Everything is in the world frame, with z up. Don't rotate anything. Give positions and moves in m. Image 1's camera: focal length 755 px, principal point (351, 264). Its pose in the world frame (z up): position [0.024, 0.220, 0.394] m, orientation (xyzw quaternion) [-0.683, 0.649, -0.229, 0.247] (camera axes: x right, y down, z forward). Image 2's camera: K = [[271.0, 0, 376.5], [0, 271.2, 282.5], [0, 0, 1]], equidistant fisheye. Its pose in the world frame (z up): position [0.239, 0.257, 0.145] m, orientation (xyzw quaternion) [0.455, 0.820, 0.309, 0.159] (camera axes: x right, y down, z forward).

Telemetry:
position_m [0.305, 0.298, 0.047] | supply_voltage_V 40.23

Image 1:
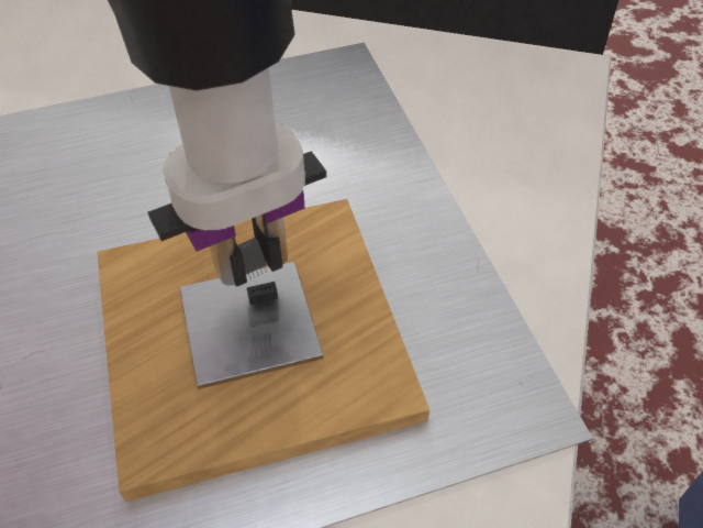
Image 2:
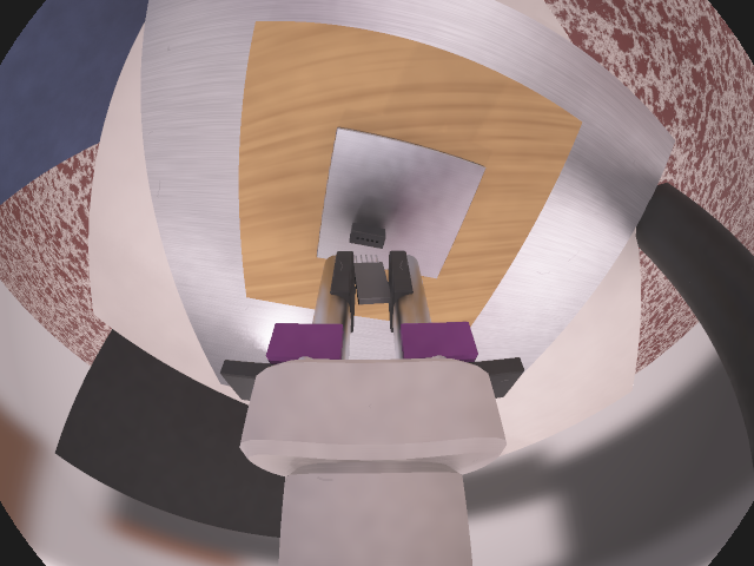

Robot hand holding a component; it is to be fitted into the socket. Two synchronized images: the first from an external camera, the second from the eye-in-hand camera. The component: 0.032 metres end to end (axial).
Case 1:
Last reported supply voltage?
40.23 V
